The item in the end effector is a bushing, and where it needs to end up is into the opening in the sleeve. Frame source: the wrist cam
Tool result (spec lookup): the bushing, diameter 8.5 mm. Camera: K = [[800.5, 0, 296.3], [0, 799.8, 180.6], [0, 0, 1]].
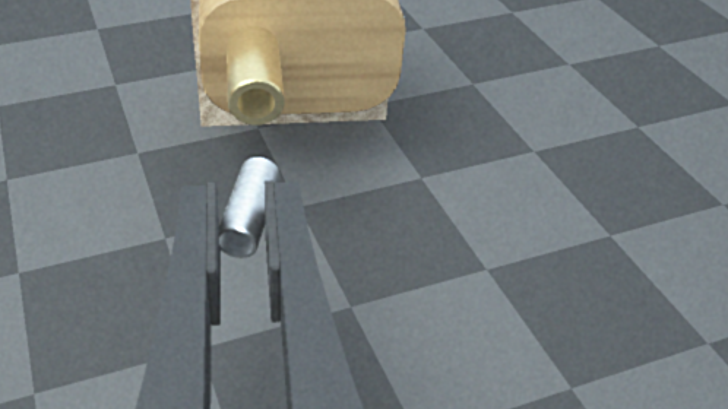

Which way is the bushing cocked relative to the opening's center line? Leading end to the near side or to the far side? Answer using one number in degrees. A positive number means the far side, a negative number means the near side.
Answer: 1

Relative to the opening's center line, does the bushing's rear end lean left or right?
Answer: Left

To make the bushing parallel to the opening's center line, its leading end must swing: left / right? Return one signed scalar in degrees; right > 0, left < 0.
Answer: -15

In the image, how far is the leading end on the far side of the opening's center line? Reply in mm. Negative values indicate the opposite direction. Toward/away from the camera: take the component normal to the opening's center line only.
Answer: 0.1

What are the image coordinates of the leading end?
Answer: [260, 173]

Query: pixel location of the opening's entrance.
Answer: [256, 103]

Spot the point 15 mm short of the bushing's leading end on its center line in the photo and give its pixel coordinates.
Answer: [243, 221]

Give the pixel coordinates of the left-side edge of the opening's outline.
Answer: [237, 104]

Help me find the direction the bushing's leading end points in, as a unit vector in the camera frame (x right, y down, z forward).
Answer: [0.19, -0.64, 0.74]

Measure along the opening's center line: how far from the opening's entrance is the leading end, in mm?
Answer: 25.0 mm

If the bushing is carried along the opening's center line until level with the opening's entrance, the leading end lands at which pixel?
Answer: [256, 104]

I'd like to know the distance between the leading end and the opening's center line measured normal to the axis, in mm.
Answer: 0.1
